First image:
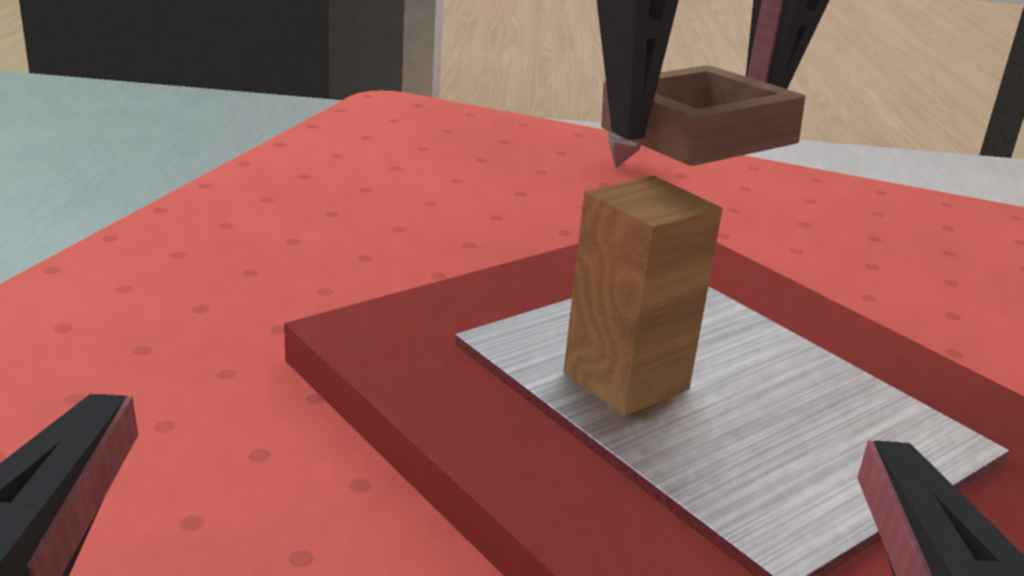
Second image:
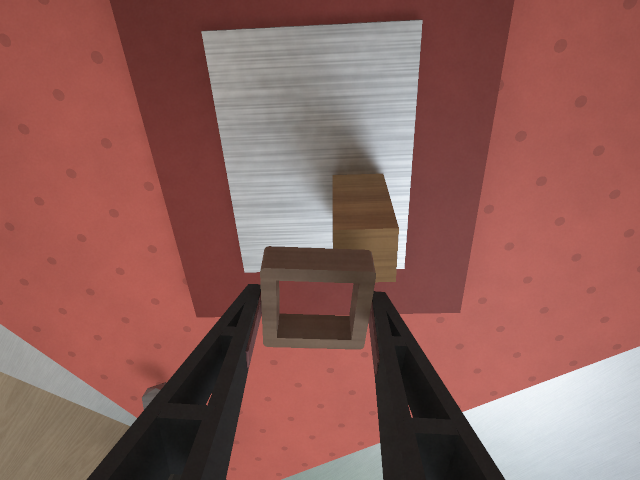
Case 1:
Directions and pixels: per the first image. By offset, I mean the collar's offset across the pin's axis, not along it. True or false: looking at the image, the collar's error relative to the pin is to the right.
True
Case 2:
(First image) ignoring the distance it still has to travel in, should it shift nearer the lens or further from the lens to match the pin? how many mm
nearer the lens, 13.8 mm
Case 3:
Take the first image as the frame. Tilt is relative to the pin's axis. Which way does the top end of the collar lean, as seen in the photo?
Left
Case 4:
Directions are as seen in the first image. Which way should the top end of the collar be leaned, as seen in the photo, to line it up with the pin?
Right
